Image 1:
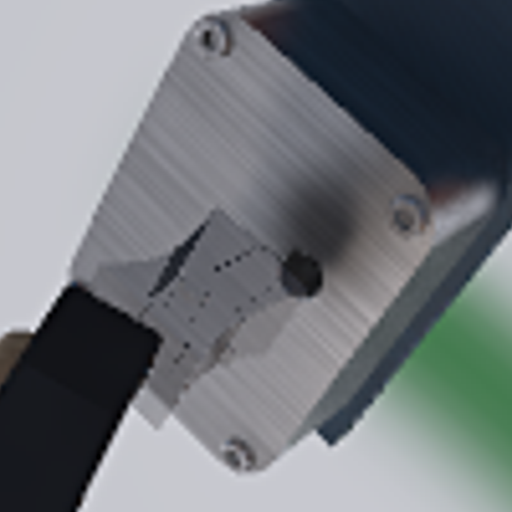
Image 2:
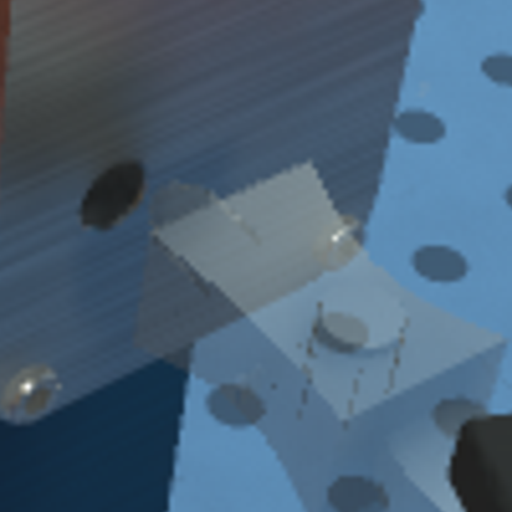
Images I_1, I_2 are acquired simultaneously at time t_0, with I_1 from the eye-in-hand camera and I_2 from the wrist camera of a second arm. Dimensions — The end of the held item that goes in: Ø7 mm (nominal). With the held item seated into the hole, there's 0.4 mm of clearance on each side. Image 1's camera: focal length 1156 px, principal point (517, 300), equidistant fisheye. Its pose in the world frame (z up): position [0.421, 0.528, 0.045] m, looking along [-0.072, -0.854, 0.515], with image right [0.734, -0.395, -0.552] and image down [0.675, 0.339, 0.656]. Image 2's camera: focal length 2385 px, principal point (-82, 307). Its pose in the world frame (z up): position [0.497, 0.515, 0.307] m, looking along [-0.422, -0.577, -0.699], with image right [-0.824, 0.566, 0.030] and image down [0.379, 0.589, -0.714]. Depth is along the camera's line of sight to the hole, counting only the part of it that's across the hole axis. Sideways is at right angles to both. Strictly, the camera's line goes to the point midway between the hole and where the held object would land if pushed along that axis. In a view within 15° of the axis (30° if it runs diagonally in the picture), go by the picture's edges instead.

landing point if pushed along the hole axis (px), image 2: (147, 183)

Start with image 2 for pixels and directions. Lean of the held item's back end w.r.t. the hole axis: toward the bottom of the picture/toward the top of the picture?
down
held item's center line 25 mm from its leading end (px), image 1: (177, 319)
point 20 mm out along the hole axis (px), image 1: (225, 319)
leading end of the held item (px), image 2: (165, 199)
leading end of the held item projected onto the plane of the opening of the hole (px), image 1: (282, 256)

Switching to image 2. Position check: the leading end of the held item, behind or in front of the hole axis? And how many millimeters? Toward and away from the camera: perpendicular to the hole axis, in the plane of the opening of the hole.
behind, 3 mm

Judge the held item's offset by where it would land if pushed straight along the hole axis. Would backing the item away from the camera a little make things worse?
Yes
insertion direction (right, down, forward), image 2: [-0.57, -0.59, 0.58]
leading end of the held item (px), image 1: (272, 262)
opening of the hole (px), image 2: (114, 196)
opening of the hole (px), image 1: (300, 274)
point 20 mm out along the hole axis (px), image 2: (248, 319)
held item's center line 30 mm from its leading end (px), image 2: (368, 395)

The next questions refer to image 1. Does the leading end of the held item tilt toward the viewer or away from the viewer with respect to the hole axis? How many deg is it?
away, 1°
